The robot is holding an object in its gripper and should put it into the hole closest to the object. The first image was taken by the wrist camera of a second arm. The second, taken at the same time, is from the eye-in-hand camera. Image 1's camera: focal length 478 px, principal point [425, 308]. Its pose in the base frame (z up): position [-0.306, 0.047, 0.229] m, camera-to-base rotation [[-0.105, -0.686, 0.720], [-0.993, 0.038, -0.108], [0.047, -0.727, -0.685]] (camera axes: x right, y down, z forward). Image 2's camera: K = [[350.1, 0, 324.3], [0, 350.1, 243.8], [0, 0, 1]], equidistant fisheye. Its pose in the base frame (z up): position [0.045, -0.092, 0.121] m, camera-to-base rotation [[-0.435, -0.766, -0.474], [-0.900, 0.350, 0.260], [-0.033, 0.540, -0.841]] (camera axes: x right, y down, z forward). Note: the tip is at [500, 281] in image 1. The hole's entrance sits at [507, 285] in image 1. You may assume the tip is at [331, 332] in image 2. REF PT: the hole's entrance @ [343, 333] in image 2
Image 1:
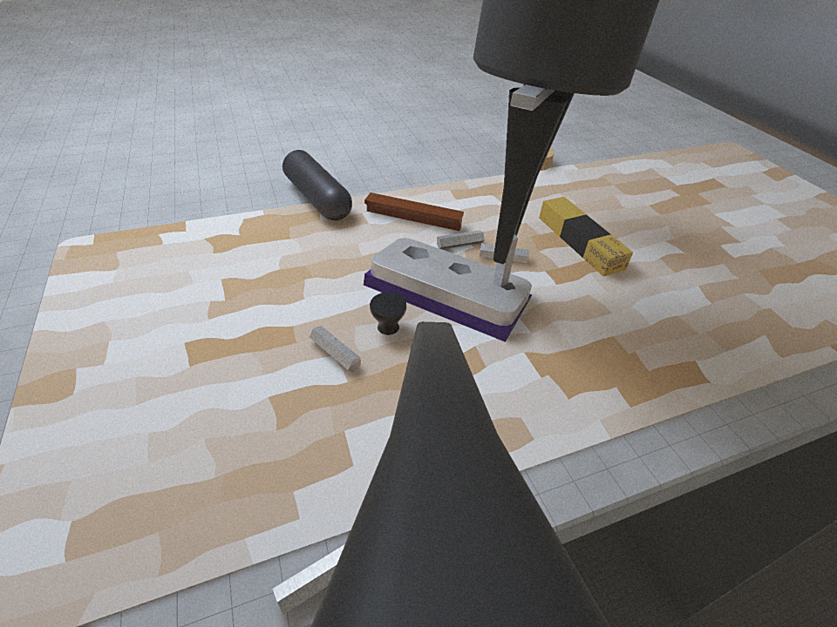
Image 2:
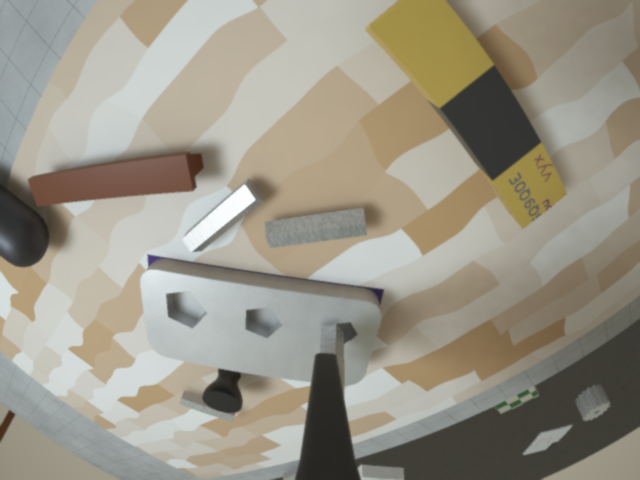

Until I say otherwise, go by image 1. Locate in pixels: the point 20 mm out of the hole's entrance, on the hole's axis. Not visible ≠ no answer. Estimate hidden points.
[513, 260]
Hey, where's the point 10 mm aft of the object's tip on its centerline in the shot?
[502, 270]
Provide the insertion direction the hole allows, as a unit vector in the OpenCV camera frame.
[-0.13, 0.82, 0.56]
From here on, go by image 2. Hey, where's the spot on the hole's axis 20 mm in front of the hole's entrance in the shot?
[344, 363]
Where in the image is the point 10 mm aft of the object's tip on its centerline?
[330, 349]
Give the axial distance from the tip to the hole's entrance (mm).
0.9 mm
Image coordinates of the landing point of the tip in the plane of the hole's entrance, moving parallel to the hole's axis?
[331, 330]
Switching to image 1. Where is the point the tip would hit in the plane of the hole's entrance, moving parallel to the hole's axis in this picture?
[500, 282]
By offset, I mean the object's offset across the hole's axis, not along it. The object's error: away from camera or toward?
Away from the camera.
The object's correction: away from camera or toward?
Toward the camera.
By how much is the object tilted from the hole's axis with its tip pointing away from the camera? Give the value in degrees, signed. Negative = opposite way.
8
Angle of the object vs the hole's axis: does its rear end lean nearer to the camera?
Yes
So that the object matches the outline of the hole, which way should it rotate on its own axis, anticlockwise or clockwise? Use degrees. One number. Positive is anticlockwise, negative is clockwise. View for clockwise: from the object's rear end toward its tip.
-6
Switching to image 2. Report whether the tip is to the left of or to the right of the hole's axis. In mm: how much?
Left, 5.2 mm
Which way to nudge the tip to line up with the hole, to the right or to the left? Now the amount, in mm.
Right, 5.2 mm
